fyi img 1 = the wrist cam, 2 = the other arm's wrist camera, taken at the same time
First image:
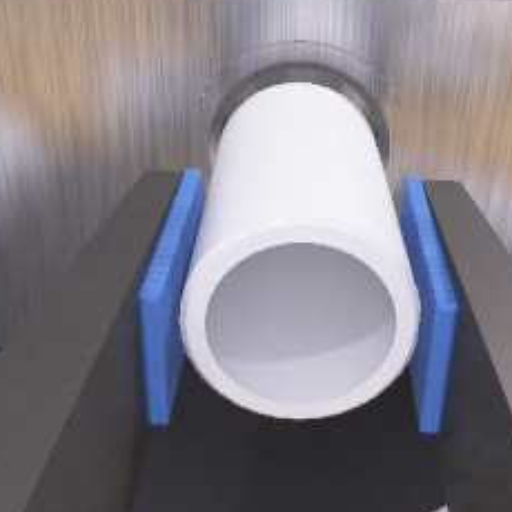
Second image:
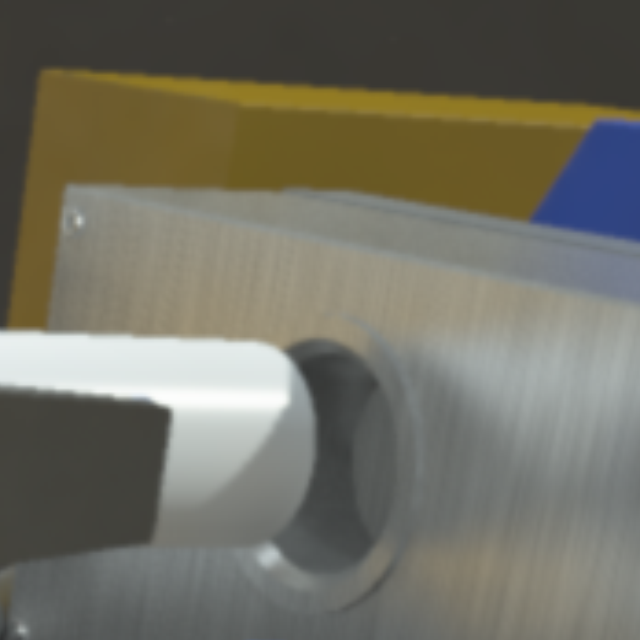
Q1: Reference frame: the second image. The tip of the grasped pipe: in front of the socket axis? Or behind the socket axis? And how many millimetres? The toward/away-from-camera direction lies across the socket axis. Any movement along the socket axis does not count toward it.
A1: in front, 0.5 mm

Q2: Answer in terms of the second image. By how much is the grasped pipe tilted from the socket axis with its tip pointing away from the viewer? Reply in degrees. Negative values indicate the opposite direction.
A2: 2

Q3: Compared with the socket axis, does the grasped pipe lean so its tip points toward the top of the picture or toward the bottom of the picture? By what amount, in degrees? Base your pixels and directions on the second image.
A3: down, 1°

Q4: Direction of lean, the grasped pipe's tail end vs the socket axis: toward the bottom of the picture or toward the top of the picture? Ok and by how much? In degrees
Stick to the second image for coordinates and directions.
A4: up, 1°
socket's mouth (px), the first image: [299, 149]
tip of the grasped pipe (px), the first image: [297, 159]
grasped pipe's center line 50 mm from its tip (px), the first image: [300, 314]
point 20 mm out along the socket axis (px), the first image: [296, 195]
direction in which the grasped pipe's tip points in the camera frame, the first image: [-0.02, -0.41, 0.91]
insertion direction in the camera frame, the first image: [0.00, -0.44, 0.90]
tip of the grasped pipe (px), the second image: [245, 445]
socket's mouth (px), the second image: [310, 465]
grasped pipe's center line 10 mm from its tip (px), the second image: [184, 444]
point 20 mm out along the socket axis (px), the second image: [189, 467]
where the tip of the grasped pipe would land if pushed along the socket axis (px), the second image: [313, 444]
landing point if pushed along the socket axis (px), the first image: [298, 135]

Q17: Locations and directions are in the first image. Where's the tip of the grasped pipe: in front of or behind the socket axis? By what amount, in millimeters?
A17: in front, 2.8 mm
